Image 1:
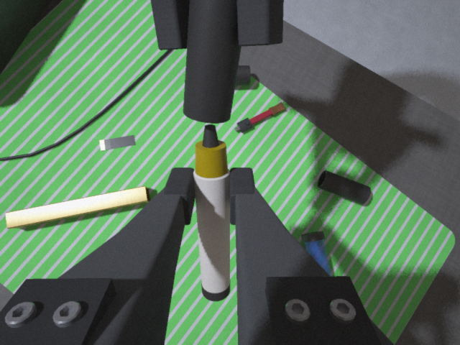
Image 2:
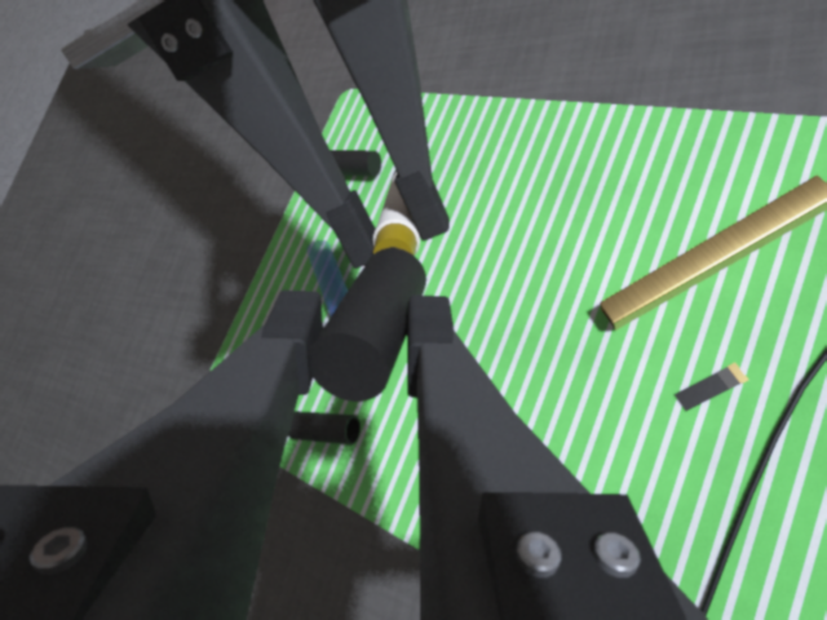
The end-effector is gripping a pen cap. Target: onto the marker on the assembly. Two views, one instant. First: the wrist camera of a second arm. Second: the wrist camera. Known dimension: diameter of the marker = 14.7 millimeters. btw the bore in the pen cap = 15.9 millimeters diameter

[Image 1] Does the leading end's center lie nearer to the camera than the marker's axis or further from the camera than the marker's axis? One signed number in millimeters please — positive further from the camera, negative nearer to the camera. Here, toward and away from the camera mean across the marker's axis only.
1.8

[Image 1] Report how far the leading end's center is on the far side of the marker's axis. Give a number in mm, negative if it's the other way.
1.8

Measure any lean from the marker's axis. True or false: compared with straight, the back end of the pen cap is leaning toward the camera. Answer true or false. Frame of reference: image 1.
true

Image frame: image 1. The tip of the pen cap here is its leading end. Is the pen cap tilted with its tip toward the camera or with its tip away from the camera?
It's tilted 3° with its tip away from the camera.

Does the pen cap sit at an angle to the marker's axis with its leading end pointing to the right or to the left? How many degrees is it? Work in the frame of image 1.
8° left
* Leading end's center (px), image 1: (206, 115)
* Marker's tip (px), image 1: (210, 125)
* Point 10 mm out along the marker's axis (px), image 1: (209, 101)
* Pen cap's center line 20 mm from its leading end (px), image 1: (212, 63)
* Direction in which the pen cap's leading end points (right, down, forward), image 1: [-0.16, 0.84, 0.51]
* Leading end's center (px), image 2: (395, 276)
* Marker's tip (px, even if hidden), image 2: (391, 267)
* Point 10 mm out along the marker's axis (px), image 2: (388, 282)
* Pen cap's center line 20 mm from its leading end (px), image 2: (378, 309)
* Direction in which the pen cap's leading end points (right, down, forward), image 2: [0.19, -0.53, 0.82]
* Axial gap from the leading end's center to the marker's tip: 4.0 mm
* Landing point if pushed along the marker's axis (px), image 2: (396, 271)
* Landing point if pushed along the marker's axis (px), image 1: (207, 124)
